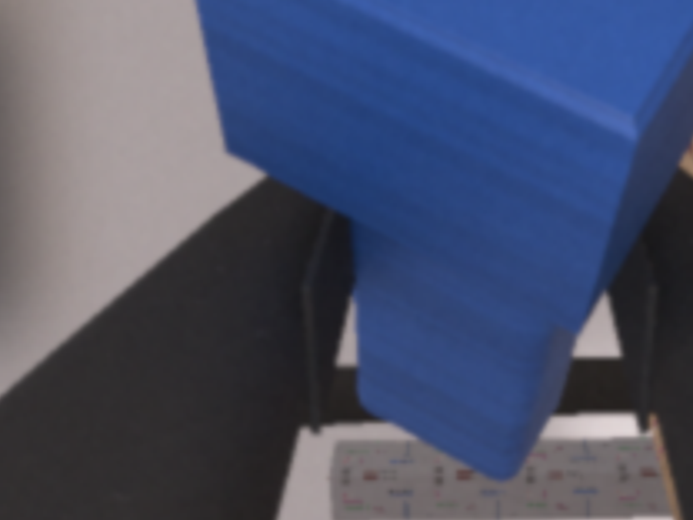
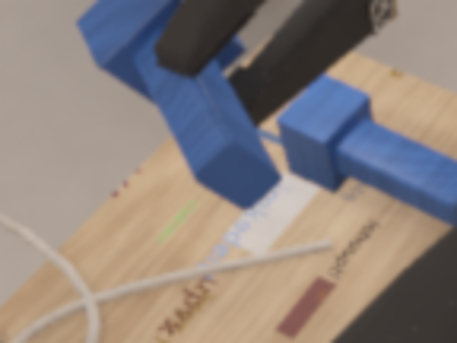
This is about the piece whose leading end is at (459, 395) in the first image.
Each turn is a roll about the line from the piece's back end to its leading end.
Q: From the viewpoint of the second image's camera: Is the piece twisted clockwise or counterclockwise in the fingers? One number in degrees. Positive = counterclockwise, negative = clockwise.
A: 29
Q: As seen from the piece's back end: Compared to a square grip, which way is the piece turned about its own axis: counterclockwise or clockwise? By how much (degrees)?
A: 29° clockwise
